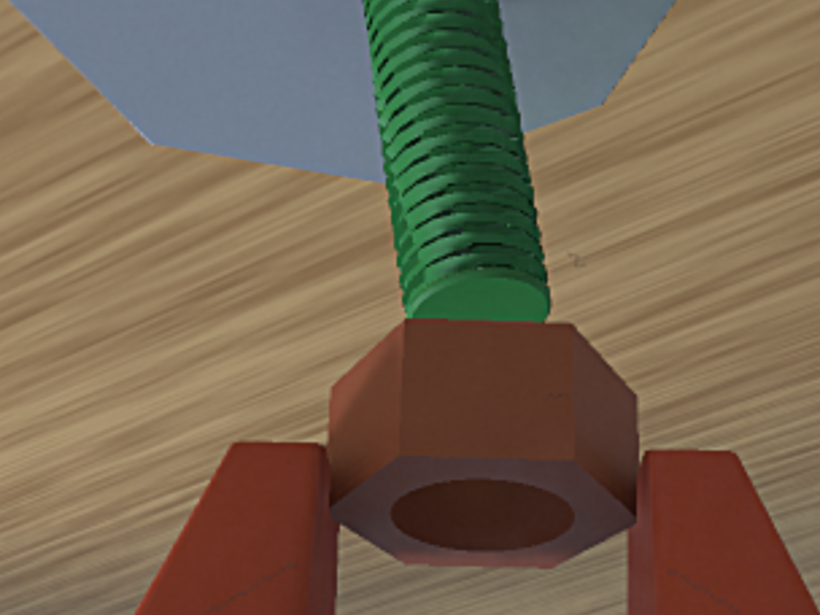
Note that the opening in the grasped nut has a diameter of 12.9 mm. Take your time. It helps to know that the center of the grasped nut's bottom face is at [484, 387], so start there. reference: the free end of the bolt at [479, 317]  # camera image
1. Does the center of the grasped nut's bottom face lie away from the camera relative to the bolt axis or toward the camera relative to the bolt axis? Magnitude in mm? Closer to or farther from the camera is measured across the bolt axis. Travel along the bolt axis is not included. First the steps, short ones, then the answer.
Leading end at [484, 387], bolt at [479, 317]
Gap along the axis ≈ 9.2 mm
Pushed straight on, it lands at [468, 281]
Its miss has a component of 37.8 px toward the camera
Scale that way ≈ 7.13 px/mm
Offset = 37.8 / 7.13 = 5.3 mm
=> 5.3 mm toward
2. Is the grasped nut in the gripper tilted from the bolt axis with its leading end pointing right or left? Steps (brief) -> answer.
Leading end at [484, 387]
10 mm back along its center line: [482, 515]
If it were straight, that would be at [504, 513]
The difference has a component of 21.7 px left
At about 14.34 px/mm, that's 21.7 / 14.34 = 1.5 mm
Its rear end leans asin(1.5 / 10) = 9° that way, so its leading end points right
=> Right
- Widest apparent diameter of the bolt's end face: 146 px
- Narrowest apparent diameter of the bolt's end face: 78 px
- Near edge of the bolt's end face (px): [473, 276]
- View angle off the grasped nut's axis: 62°
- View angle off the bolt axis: 58°
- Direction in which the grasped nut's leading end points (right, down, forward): [0.01, -0.93, 0.36]
